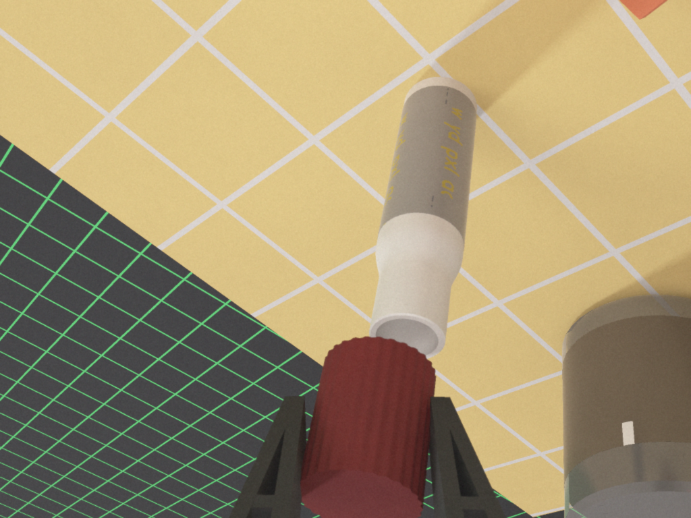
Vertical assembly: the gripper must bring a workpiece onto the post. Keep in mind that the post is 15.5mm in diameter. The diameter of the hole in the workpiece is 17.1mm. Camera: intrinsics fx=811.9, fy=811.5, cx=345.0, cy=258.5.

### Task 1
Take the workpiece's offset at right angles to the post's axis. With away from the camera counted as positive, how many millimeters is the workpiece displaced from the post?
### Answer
1.8 mm
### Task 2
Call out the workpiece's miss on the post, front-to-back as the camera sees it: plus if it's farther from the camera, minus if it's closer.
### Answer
+1.8 mm
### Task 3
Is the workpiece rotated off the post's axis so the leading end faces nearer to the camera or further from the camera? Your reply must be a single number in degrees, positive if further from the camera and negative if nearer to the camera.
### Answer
0
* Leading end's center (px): (379, 370)
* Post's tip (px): (406, 338)
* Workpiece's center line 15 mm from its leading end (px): (369, 437)
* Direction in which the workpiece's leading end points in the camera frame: [0.16, -0.73, 0.67]
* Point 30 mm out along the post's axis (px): (387, 472)
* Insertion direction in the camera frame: [0.17, -0.73, 0.67]
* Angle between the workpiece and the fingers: 20 degrees
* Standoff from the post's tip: 7.6 mm
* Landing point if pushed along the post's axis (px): (384, 340)
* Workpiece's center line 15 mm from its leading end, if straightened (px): (368, 437)
